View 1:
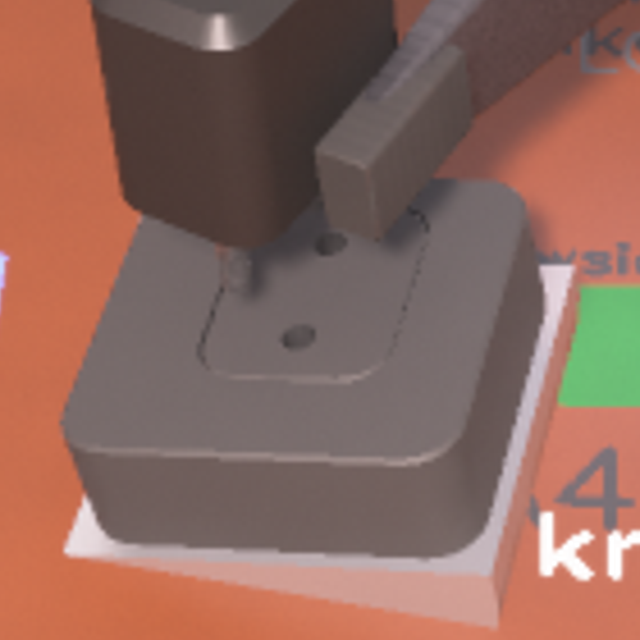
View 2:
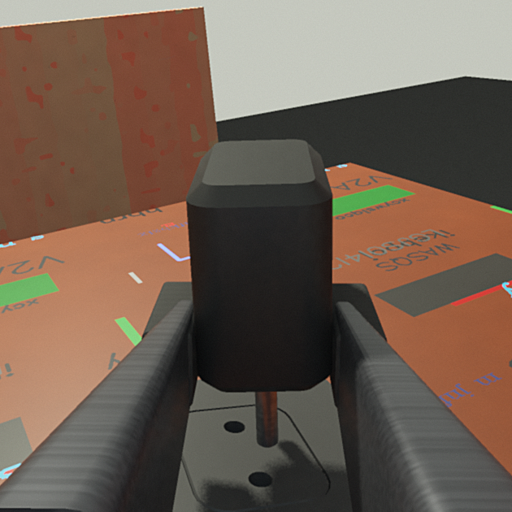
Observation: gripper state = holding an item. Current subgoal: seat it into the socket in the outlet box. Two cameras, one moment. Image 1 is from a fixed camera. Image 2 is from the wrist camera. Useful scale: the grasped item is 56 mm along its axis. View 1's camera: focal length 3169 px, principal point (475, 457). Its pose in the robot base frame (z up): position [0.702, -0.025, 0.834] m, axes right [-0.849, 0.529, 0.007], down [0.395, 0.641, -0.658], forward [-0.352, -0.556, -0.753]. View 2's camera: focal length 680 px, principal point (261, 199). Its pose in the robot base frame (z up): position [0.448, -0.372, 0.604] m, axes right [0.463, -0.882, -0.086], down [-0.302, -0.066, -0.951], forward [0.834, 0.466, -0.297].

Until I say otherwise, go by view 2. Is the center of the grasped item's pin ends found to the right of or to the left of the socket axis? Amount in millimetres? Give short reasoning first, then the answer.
Tip at (267, 414), socket at (246, 451)
Gap along the axis ≈ 8.6 mm
Pushed straight in, it lands at (264, 449)
Its miss has a component of 17.1 px right
Scale that way ≈ 4.61 px/mm
Offset = 17.1 / 4.61 = 3.7 mm
Answer: Right, 3.7 mm
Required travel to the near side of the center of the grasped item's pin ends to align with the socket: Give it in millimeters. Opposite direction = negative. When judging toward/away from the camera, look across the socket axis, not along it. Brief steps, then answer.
View 2: tip at (267, 414), socket at (246, 451)
View 1: tip at (275, 245), socket at (314, 290)
Let g be the gap along the axis, d the offset away from view 2's camera, and s the offset to the right in view 2
s ≈ 3.7 mm
In view 2 it looks 7.9 mm out along the axis: 0.83 g + 0.56 d - 0.01 s = 7.9
In view 1 it looks 7.6 mm out along the axis: 0.74 g - 0.46 d + 0.49 s = 7.6
Solving: g = 8.7 mm, d = 1.3 mm
Answer: 1.3
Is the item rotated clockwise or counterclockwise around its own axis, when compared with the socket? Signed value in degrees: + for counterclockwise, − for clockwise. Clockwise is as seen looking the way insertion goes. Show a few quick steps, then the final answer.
Across its tip, its midline runs from (257, 414) to (277, 413)
Matched to the socket, that would run from (258, 416) to (276, 412)
So it's rolled about 19° clockwise
Answer: -19
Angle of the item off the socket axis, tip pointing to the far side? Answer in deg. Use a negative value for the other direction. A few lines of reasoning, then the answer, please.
If it were straight, the item would be seen about 59° from end-on
It's seen about 55° from end-on
Its back end leans 59 - 55 = 4° to the near side, so its tip points to the far side
Answer: 4
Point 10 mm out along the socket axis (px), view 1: (300, 239)
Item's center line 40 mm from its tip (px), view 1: (249, 24)
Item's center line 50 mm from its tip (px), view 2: (260, 191)
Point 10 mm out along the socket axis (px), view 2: (250, 410)
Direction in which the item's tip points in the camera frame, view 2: [0.03, 0.95, 0.30]
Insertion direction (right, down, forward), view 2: [-0.09, 0.97, 0.24]
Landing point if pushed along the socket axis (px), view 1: (288, 289)
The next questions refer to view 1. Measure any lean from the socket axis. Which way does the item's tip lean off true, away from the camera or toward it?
Away
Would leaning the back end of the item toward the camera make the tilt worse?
Yes
